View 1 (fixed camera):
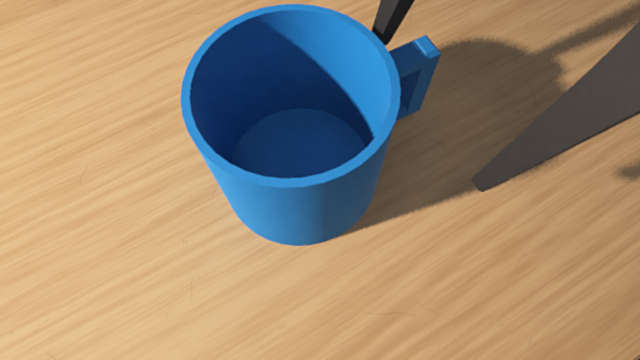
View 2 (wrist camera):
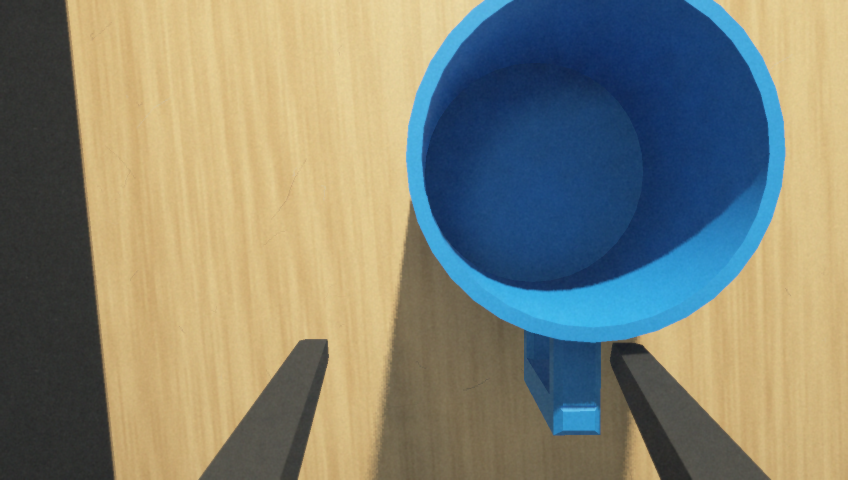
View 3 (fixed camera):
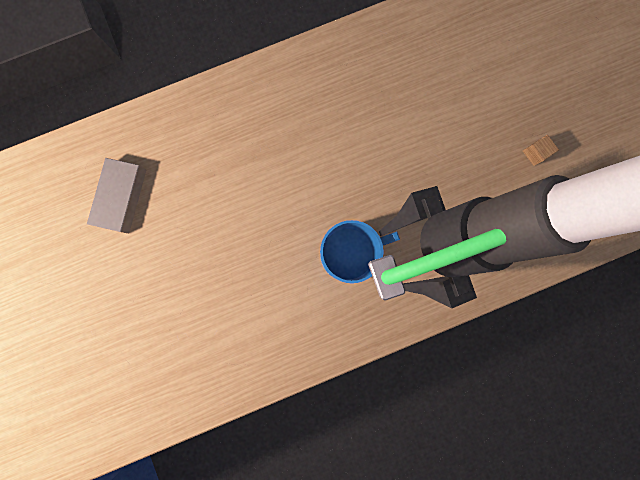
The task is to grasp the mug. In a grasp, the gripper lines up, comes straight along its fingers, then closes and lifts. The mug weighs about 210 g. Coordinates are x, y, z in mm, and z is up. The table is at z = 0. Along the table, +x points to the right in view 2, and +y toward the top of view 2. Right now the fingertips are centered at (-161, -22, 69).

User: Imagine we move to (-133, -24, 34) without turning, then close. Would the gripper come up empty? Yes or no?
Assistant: No

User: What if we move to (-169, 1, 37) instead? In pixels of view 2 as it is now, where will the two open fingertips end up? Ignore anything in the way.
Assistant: (320, 243) and (553, 245)
